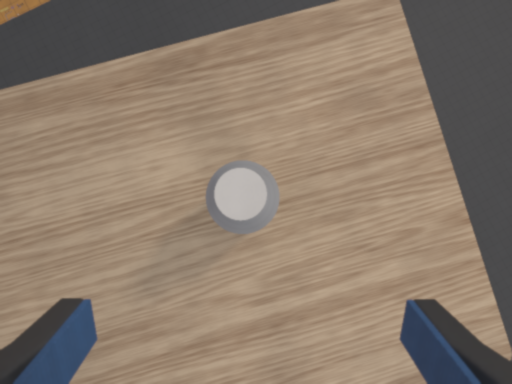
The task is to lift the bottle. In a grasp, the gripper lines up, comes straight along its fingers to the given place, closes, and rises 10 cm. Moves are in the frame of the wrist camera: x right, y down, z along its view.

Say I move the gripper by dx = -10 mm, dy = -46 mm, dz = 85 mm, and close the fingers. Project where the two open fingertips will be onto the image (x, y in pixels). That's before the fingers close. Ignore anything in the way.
(152, 184) and (319, 186)

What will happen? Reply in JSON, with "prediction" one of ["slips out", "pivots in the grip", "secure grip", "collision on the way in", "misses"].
{"prediction": "secure grip"}
